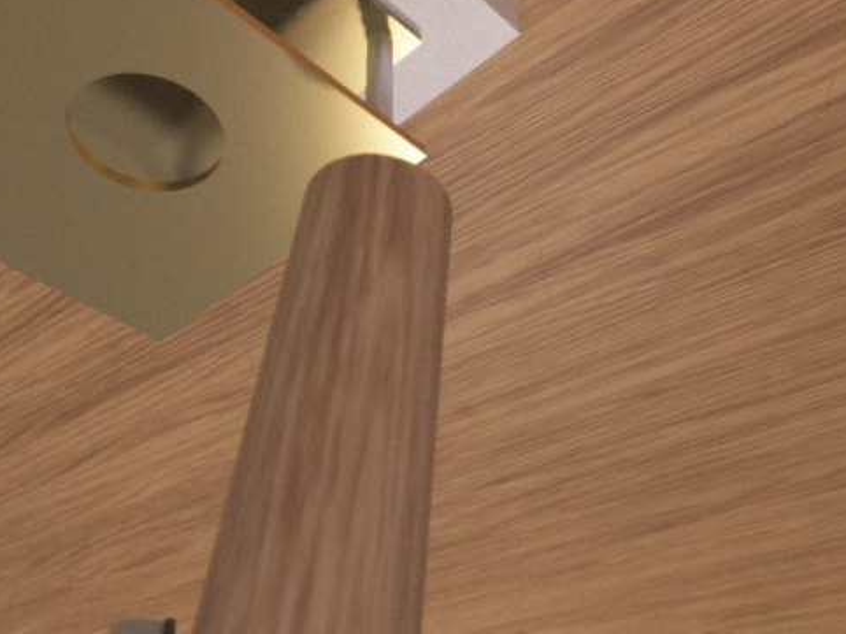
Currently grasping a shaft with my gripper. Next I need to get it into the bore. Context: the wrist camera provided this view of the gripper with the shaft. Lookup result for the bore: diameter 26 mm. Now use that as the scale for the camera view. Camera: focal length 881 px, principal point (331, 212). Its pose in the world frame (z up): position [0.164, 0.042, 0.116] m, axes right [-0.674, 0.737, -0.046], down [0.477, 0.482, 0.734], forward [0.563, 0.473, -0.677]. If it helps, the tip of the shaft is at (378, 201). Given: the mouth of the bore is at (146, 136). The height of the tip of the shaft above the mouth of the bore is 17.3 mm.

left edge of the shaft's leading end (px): (320, 188)
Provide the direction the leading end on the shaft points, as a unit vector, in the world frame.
[-0.02, 0.12, -0.99]
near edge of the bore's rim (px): (147, 74)
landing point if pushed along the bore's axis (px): (379, 122)
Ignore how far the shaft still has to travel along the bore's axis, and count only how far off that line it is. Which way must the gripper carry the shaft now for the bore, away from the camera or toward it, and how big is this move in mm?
Away from the camera, 10.9 mm.
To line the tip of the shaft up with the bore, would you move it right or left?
left
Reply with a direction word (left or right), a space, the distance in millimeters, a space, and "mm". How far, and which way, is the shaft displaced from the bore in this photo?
right 36.7 mm
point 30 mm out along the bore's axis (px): (105, 280)
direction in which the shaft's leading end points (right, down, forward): [0.15, -0.68, 0.72]
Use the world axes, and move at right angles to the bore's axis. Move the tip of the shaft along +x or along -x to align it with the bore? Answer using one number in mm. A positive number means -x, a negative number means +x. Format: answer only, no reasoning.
-29.0
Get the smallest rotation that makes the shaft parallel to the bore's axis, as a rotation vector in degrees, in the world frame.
[-7, -1, 0]
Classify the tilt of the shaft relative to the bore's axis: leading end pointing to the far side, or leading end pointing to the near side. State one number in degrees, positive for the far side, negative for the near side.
2.6
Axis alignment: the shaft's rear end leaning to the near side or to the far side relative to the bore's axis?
near side
